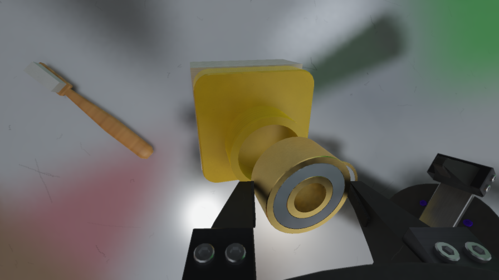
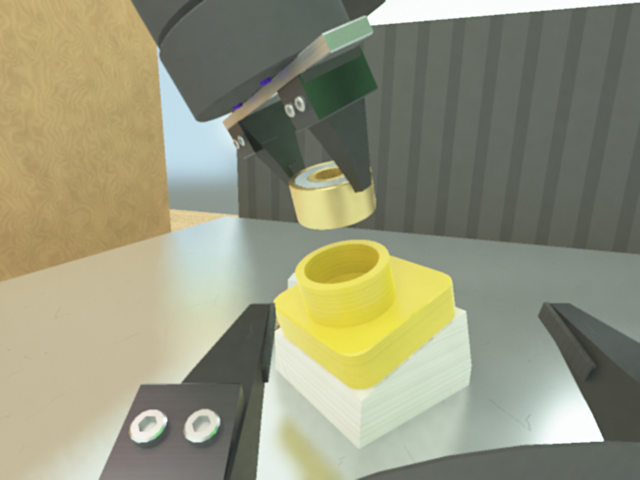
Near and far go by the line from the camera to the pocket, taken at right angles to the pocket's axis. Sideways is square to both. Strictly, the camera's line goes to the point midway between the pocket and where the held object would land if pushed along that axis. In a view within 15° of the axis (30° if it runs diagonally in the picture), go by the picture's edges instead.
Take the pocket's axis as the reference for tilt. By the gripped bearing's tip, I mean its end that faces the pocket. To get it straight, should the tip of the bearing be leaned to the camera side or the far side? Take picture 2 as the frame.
Lean it 3° to the camera side.
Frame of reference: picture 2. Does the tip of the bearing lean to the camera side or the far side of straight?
It leans to the far side, by 3°.
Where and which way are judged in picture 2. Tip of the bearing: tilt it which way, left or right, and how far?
2° to the right
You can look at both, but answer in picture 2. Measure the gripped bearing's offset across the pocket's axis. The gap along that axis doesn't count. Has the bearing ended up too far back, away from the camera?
Yes
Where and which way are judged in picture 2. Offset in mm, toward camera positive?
-2.5 mm
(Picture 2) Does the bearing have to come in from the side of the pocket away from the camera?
Yes
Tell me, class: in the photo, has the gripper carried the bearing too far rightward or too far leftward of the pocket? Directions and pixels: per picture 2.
It has carried it too far rightward.
